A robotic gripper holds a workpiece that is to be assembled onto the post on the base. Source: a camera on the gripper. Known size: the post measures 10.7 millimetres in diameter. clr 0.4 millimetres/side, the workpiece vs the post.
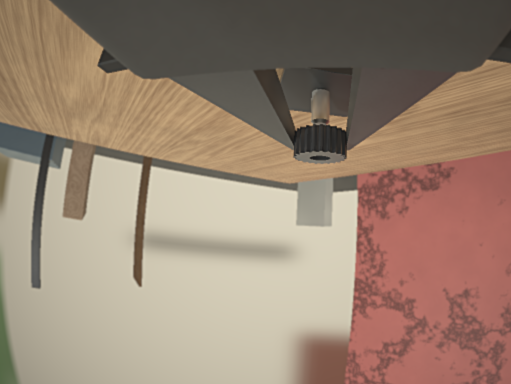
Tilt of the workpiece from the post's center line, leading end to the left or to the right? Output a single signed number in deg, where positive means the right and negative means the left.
0
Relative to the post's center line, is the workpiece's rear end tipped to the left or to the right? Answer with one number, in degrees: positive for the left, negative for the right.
0
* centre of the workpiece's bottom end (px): (320, 133)
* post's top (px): (320, 124)
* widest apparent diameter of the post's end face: 12 px
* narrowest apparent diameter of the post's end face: 4 px
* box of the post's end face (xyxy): [314, 122, 326, 126]
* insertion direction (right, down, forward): [0.05, -0.97, 0.25]
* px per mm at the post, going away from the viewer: 0.6
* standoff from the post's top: 5.1 mm
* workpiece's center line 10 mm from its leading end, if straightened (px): (320, 150)
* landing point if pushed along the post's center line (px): (320, 124)
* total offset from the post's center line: 0.2 mm
